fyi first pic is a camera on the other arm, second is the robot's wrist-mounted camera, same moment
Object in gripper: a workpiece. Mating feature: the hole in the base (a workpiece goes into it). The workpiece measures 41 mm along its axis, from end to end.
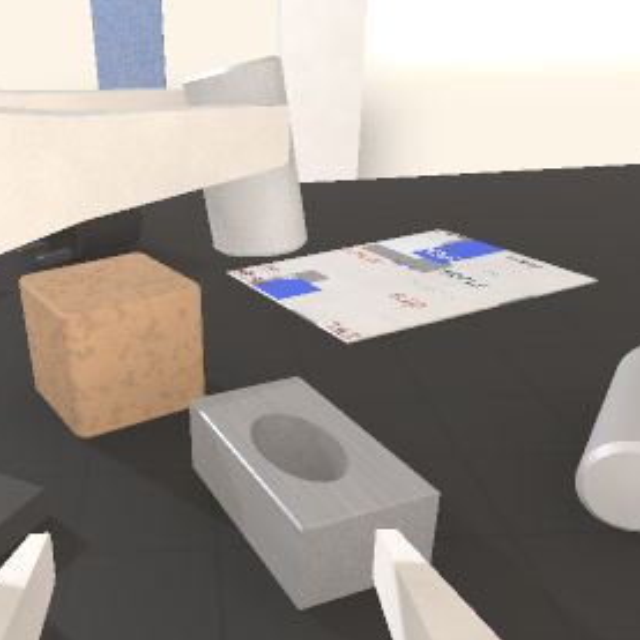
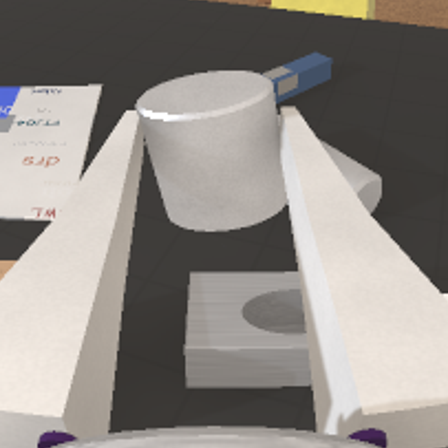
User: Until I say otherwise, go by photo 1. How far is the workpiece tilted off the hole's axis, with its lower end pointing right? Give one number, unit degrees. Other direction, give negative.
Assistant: 10
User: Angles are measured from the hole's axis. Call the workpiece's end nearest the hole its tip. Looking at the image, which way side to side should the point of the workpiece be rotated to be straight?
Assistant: Left
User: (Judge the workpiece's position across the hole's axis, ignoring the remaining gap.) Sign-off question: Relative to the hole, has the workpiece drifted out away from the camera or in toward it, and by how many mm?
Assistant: Out away from the camera, 21 mm
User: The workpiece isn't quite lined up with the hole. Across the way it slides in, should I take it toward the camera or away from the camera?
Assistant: toward
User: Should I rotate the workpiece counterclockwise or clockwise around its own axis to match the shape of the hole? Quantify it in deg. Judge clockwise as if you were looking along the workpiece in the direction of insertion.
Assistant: 1 degree clockwise
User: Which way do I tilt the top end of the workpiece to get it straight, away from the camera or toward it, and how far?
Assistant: Toward the camera, 5 degrees
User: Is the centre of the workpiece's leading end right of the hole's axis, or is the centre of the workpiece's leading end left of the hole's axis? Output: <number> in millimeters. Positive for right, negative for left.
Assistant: -10
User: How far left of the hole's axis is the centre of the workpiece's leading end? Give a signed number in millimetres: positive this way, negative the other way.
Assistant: 10
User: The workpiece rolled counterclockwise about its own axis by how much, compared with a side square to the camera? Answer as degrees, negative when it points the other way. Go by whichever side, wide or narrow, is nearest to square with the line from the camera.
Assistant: 25
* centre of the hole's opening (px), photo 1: [297, 445]
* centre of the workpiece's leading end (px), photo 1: [259, 245]
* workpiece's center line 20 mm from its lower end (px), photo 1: [245, 163]
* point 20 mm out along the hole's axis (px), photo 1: [299, 374]
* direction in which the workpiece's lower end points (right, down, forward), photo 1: [0.21, 0.90, 0.38]
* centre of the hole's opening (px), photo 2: [295, 311]
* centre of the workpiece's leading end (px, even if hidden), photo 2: [227, 207]
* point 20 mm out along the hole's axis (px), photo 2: [300, 269]
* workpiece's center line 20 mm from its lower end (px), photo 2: [216, 156]
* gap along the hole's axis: 46 mm
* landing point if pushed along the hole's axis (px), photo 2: [226, 311]
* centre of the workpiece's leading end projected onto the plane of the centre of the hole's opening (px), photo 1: [259, 406]
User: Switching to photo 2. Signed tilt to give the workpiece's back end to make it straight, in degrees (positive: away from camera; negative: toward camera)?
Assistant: +7°
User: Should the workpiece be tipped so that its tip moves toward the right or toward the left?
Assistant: Its tip should move toward the left.
